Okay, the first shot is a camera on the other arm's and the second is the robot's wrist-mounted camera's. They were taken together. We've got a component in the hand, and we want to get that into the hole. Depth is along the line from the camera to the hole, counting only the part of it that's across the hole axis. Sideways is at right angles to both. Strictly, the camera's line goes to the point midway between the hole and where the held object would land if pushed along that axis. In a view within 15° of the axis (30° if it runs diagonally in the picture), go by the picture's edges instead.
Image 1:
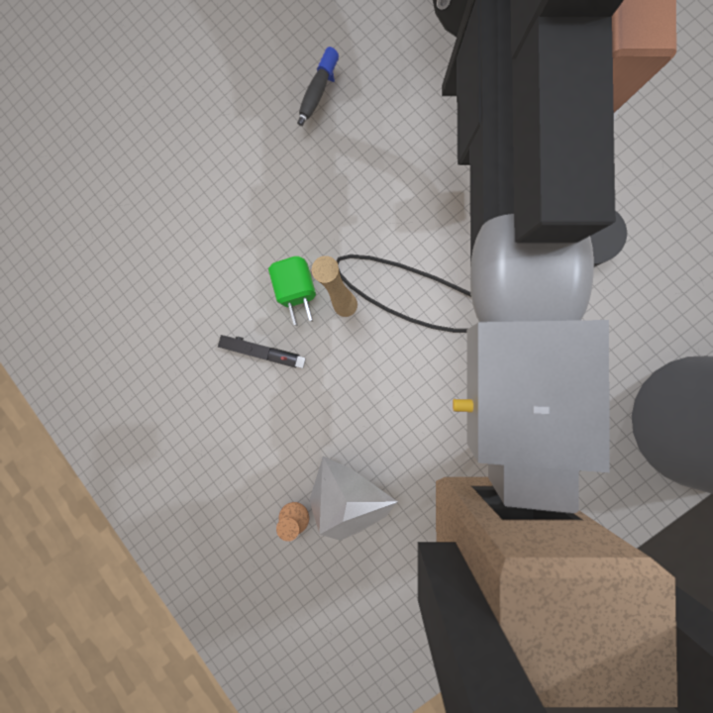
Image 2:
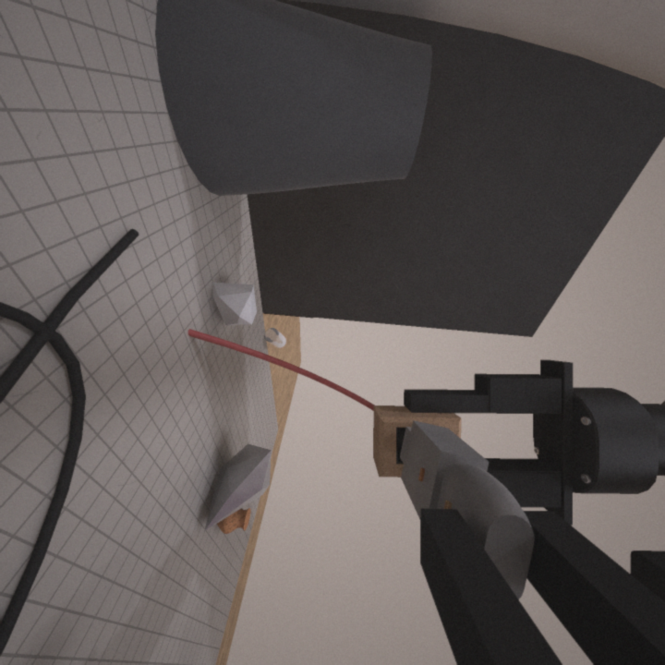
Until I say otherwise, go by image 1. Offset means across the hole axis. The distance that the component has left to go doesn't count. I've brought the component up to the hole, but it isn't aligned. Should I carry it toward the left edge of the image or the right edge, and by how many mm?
The left edge, 2.1 mm
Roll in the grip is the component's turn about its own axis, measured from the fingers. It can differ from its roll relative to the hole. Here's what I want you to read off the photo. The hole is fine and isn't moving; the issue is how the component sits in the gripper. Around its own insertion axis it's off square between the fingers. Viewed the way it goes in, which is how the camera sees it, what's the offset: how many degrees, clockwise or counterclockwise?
12 degrees clockwise
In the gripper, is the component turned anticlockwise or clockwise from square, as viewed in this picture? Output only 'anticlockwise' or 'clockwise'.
clockwise
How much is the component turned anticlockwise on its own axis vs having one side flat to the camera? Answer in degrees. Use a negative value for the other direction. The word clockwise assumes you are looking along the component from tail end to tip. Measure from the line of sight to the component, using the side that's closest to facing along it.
19
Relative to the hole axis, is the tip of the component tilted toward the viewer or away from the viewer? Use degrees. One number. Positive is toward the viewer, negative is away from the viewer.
0
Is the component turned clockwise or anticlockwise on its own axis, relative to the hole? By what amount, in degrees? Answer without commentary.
Clockwise, 12°
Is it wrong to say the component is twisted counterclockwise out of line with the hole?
Yes
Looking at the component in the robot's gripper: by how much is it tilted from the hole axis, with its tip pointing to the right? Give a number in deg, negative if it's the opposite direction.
0
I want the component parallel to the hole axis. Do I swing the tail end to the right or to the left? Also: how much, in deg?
0°
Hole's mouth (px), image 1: (520, 500)
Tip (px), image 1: (528, 495)
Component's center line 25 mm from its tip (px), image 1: (527, 411)
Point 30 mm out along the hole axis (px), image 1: (519, 401)
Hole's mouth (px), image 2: (414, 445)
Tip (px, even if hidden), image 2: (417, 444)
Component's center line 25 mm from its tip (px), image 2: (433, 464)
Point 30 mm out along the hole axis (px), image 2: (432, 471)
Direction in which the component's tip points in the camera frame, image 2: [0.01, 0.01, 1.00]
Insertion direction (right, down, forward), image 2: [0.02, 0.01, 1.00]
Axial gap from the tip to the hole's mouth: 0.22 cm
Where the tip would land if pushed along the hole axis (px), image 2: (416, 442)
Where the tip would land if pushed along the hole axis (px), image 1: (528, 502)
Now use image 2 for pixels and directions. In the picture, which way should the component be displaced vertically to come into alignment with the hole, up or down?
Down
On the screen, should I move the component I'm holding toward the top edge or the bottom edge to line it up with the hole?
bottom
